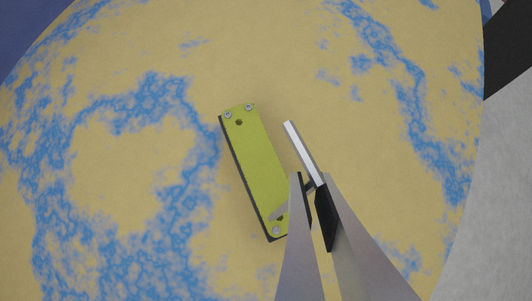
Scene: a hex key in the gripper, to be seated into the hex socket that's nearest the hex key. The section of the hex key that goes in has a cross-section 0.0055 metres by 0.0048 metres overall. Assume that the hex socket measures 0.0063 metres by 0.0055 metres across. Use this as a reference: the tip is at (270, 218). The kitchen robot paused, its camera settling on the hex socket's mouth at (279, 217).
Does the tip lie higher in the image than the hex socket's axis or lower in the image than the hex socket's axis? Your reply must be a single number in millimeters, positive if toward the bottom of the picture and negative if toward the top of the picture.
1.0
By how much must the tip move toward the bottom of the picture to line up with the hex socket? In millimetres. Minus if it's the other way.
-1.0
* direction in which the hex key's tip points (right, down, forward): [-0.22, 0.44, 0.87]
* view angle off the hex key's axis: 18°
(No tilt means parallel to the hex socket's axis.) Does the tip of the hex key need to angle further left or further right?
Further right
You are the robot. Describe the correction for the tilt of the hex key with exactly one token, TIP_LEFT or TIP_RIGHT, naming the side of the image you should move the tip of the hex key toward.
TIP_RIGHT
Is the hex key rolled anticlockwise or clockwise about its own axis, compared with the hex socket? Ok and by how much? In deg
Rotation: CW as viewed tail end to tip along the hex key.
Hard to tell from this view: probably between 11° clockwise and 20° anticlockwise. I'd look again from closer, or from another side.
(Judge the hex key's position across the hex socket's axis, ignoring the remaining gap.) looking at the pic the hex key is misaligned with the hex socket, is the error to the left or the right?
to the left
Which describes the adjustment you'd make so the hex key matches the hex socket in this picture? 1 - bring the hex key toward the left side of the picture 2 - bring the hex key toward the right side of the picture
2
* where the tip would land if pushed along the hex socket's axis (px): (270, 218)
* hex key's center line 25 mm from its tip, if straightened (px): (273, 217)
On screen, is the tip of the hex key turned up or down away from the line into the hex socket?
down
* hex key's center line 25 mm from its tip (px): (280, 210)
